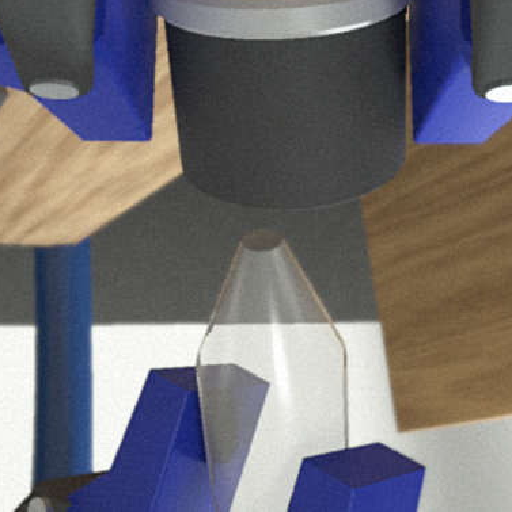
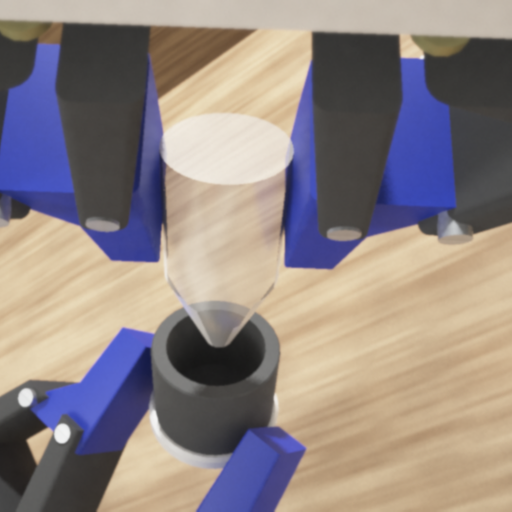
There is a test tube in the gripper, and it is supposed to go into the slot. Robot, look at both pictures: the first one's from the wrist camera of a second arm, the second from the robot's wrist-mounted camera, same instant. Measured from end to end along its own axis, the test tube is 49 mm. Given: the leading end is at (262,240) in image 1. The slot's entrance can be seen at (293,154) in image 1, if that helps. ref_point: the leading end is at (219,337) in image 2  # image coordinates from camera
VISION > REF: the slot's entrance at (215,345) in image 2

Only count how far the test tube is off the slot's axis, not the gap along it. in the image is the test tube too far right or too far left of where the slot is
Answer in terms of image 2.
too far right

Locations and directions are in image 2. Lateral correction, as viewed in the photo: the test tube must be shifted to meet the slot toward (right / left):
Left

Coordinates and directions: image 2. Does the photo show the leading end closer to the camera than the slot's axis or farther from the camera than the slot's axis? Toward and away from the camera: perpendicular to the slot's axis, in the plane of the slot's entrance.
Closer

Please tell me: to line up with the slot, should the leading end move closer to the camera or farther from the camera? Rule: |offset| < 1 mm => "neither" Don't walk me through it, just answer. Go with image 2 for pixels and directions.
Farther

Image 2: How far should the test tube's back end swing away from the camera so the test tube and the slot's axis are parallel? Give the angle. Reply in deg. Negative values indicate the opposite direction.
0.0

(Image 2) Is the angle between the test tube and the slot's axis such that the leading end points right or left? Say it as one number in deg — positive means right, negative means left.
0.0

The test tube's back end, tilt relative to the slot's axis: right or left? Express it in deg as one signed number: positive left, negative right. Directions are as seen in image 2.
0.0
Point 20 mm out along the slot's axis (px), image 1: (299,274)
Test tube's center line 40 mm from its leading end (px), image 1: (278,452)
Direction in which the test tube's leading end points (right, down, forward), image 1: [-0.05, -0.89, -0.45]
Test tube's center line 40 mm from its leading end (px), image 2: (224,187)
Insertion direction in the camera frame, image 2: [-0.03, 0.75, 0.66]
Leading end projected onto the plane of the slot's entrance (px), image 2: (217,368)
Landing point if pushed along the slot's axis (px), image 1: (257,172)

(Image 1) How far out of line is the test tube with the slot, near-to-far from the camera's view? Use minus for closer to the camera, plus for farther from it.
-4.6 mm

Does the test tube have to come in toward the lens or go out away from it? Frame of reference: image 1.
out

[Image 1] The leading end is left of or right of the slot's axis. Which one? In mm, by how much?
Left, 5.1 mm

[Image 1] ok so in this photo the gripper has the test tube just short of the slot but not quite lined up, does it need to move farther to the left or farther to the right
farther to the right
